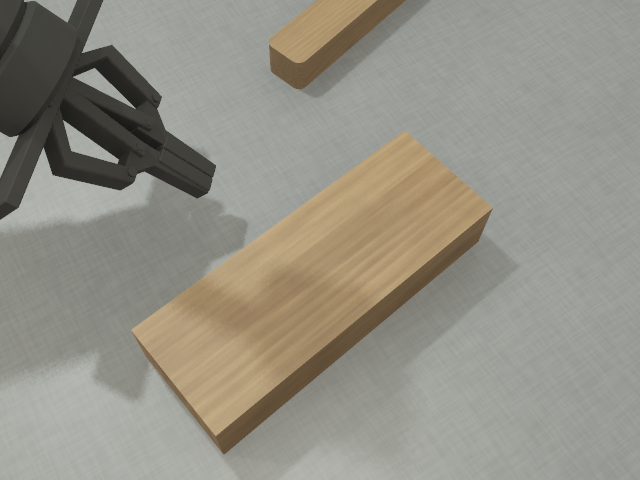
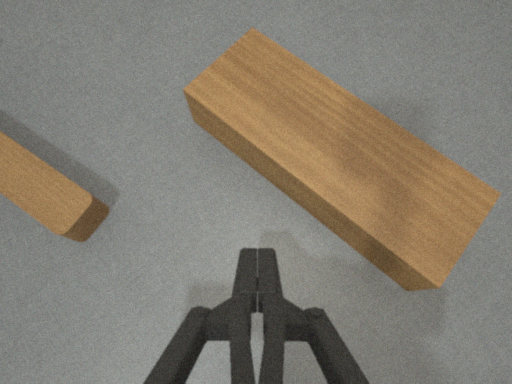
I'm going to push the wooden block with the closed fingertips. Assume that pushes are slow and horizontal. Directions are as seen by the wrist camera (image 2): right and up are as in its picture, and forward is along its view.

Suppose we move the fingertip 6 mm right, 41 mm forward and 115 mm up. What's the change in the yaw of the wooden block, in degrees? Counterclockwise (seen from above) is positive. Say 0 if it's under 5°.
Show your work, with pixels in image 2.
The push goes from (257, 257) to (266, 64).
In image 2, it goes mostly up.
The center of mass is at (325, 152). Projected to the push's height, it's at (330, 142).
The push's line passes left of the center of mass.
Pushing up, left of the center of mass, turns it clockwise.
Answer: -29
